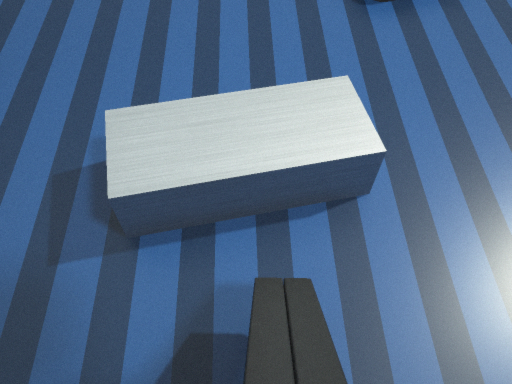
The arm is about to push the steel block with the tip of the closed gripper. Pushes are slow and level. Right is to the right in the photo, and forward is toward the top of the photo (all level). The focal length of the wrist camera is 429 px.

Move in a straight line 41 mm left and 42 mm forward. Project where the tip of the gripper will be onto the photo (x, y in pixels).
[139, 160]

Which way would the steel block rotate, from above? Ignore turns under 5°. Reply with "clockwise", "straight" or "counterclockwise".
clockwise

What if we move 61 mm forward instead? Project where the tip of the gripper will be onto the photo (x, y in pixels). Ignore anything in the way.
[275, 115]

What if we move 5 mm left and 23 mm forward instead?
[260, 215]
